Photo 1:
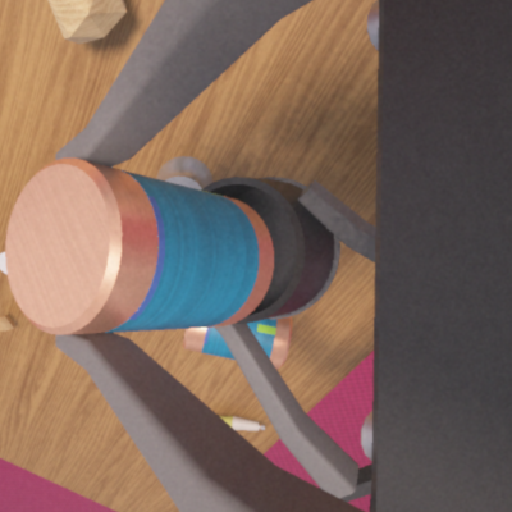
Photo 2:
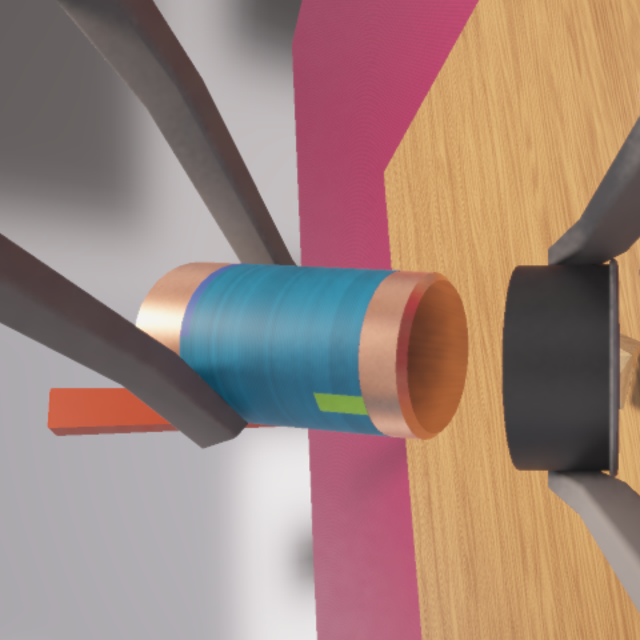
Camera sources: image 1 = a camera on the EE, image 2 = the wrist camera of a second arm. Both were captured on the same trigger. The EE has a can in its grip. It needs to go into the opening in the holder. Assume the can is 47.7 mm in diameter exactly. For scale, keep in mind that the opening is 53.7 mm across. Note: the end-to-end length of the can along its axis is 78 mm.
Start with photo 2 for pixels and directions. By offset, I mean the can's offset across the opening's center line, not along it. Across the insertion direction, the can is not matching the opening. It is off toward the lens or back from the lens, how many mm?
Toward the lens, 6.3 mm.
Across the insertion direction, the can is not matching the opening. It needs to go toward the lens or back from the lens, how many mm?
Back from the lens, 6.3 mm.
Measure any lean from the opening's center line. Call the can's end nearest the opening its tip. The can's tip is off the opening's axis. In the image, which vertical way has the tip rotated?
Down
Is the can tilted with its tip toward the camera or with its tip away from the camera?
It's tilted 4.9° with its tip toward the camera.
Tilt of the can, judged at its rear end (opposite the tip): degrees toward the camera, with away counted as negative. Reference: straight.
-4.9°
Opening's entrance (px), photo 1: [232, 250]
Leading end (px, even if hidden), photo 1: [214, 262]
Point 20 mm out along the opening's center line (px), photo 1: [203, 253]
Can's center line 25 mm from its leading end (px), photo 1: [173, 257]
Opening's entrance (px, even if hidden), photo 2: [521, 368]
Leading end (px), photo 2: [442, 357]
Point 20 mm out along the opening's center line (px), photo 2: [455, 368]
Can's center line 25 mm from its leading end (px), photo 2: [361, 351]
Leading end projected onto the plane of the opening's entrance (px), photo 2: [517, 356]
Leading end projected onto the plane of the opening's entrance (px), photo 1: [246, 259]
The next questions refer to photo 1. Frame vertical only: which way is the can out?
Toward the bottom
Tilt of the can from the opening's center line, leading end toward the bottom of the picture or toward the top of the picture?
Down
